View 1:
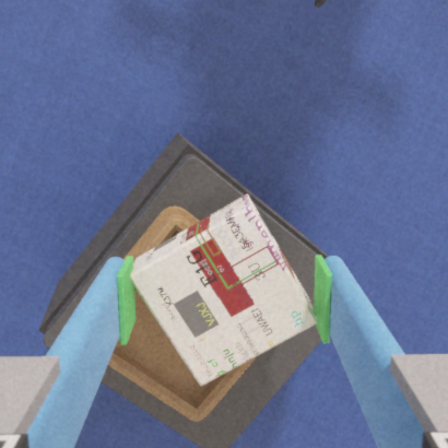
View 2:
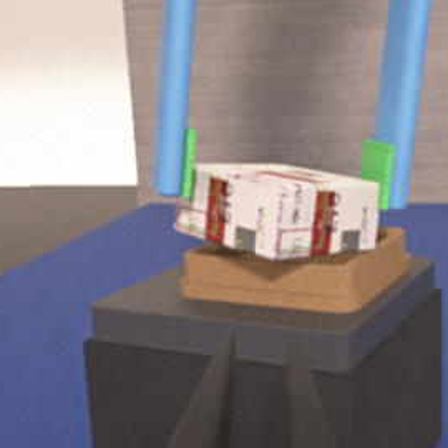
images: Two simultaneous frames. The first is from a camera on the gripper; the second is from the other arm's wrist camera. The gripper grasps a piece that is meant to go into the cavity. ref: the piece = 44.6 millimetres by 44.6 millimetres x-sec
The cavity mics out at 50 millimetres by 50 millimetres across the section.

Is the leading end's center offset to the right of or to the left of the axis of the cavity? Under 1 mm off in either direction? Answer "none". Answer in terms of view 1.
right

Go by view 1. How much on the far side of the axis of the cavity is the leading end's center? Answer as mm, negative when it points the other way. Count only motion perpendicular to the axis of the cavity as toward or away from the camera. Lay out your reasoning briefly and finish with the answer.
View 1: leading end at (224, 278), cavity at (187, 325)
View 2: leading end at (274, 241), cavity at (298, 240)
Let g be the gap along the axis, d the offset away from view 1's camera, and s the offset to the right in view 1
s ≈ 17.5 mm
In view 1 it looks -12.9 mm out along the axis: 0.39 g + 0.91 d - 0.09 s = -12.9
In view 2 it looks 0.2 mm out along the axis: 0.98 g + 0.19 d - 0.11 s = 0.2
Solving: g = 5.0 mm, d = -14.6 mm
Answer: -14.6

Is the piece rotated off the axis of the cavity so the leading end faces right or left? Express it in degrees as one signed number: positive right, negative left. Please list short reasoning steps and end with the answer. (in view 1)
Leading end at (224, 278)
20 mm back along its center line: (224, 298)
If it were straight, that would be at (233, 298)
The difference has a component of 8.5 px left
At about 3.13 px/mm, that's 8.5 / 3.13 = 2.7 mm
Its tail end leans asin(2.7 / 20) = 8° that way, so its leading end points right
Answer: 8

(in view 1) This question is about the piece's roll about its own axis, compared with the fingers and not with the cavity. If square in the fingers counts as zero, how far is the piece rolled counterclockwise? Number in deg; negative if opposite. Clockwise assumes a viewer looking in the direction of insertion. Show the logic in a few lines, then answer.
Across its leading end, its midline runs from (172, 307) to (277, 248)
Square in the fingers, that would run from (163, 278) to (285, 278)
So it's rolled about 30° counterclockwise
Answer: 30

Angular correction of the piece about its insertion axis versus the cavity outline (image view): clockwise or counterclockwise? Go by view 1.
counterclockwise
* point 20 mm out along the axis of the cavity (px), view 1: (192, 348)
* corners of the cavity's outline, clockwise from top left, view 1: (176, 231), (282, 311), (197, 411), (89, 339)
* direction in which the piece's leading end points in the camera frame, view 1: [0.00, -0.23, 0.97]
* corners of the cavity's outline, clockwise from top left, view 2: (197, 252), (265, 222), (392, 230), (339, 263)
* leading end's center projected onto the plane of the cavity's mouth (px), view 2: (275, 256)
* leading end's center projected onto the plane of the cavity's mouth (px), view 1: (222, 274)

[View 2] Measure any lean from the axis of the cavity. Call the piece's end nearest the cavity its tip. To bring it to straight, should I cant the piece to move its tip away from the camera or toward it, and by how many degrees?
Tip away from the camera, 2°

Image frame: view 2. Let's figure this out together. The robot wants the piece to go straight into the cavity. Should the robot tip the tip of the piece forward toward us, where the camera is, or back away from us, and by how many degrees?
Back away from us, 2 degrees.
